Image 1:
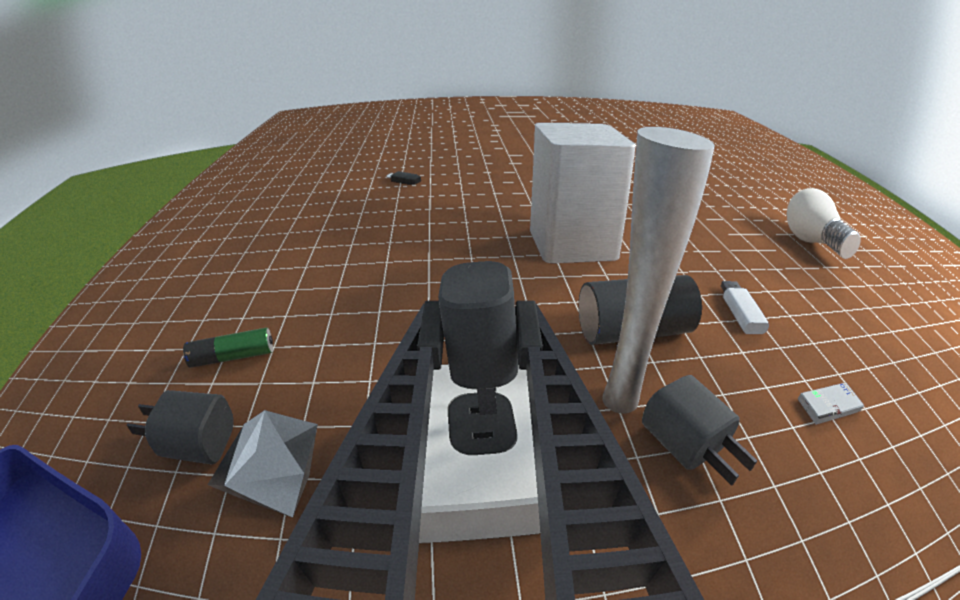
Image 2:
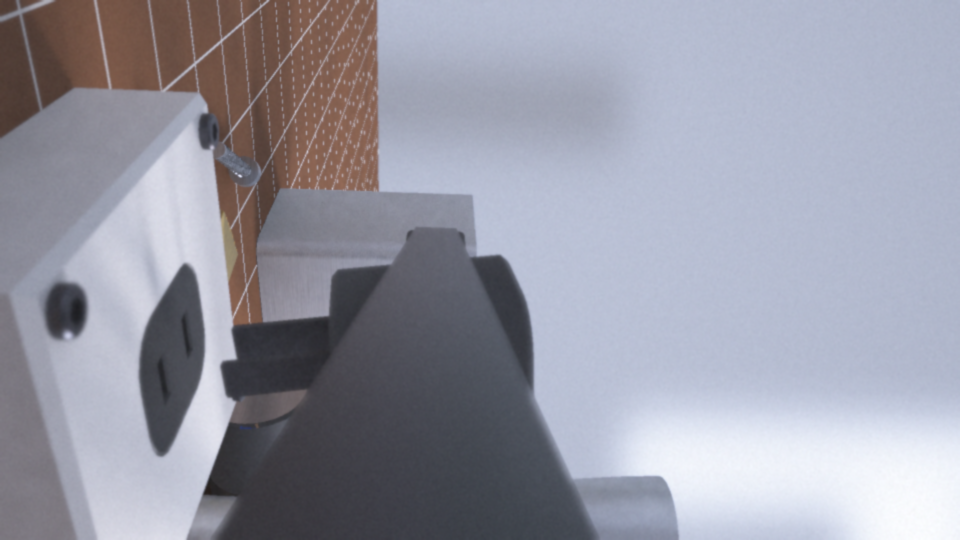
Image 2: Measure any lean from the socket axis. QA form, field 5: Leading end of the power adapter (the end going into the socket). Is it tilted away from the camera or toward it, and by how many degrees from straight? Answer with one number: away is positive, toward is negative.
-2°
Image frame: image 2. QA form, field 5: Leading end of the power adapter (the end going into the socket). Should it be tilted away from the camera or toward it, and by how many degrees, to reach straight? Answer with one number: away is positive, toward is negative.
2°
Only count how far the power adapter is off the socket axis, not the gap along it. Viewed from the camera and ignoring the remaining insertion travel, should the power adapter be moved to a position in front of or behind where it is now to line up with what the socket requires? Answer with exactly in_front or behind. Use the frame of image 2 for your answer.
in_front
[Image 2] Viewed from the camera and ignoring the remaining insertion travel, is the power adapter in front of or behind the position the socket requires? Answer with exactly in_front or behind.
behind
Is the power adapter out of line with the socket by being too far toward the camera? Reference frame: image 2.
No
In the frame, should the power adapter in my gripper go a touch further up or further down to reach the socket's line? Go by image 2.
up
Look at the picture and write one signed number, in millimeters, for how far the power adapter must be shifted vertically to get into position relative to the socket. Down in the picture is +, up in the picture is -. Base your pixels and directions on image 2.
-0.6 mm
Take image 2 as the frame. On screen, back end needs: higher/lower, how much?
Lower, 7°
